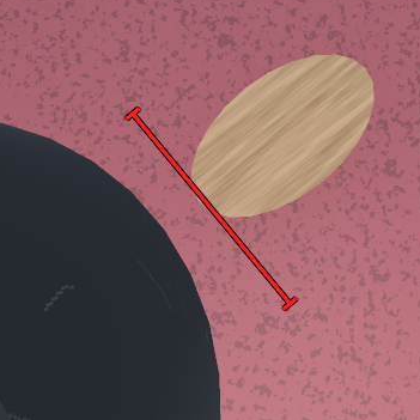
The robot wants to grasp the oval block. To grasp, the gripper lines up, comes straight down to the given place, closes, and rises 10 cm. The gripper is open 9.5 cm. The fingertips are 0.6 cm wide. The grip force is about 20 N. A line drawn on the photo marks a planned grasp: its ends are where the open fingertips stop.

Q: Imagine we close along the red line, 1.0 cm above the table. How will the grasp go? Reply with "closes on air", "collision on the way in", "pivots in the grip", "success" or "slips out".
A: slips out
